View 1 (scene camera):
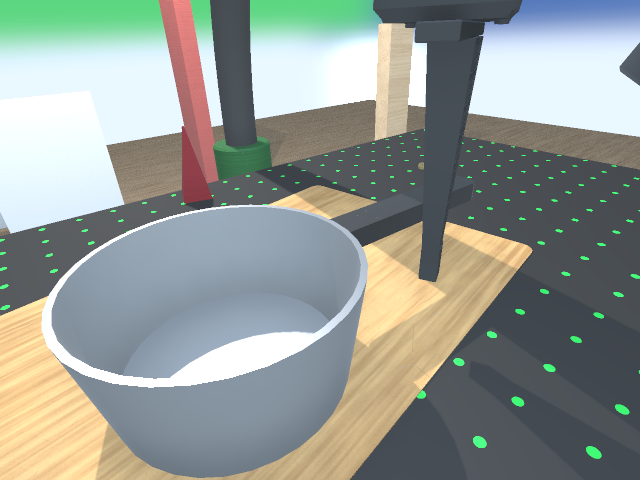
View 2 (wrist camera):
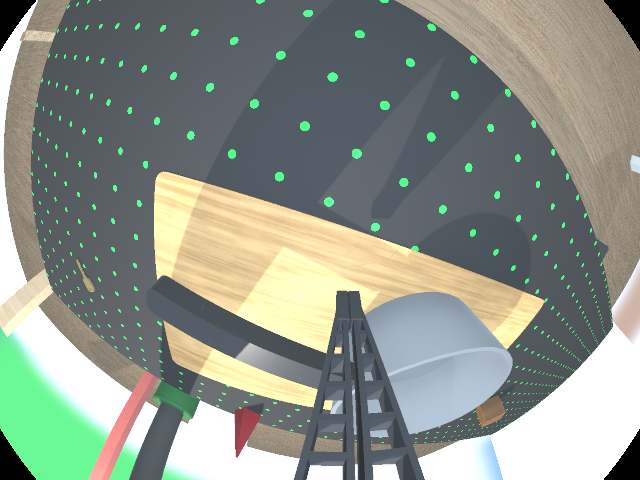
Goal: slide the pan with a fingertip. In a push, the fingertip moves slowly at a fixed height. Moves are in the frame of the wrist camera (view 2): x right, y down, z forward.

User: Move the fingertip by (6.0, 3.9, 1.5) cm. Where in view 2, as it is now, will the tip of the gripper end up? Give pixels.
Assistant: (428, 341)

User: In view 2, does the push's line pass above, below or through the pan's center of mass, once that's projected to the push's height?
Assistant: Above it

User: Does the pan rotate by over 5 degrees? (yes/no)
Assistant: yes

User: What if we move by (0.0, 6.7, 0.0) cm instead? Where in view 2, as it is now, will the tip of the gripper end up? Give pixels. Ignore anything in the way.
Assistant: (343, 396)

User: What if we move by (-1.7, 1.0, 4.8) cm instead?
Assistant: (317, 294)
